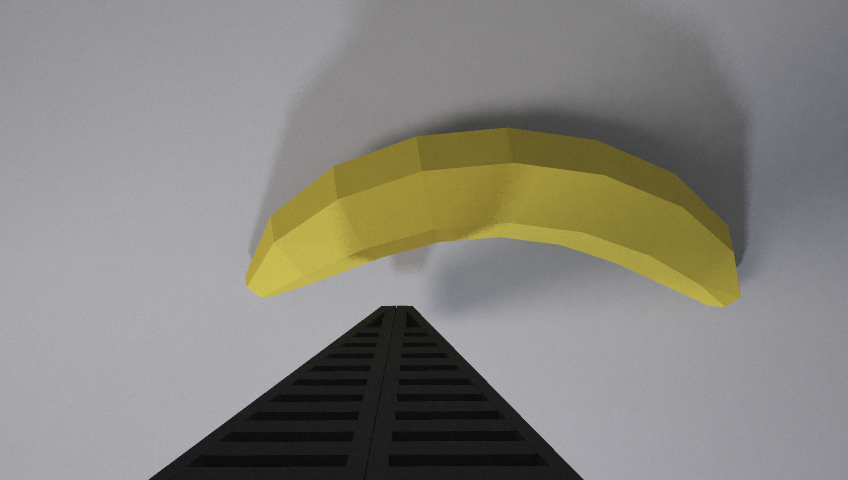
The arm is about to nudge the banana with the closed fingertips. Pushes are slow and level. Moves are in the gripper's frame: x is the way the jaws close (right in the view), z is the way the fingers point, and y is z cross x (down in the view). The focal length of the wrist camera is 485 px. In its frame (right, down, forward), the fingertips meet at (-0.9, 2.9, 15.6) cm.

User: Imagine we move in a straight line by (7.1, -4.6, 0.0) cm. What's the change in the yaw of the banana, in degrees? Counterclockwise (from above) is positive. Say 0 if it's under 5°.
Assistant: 19
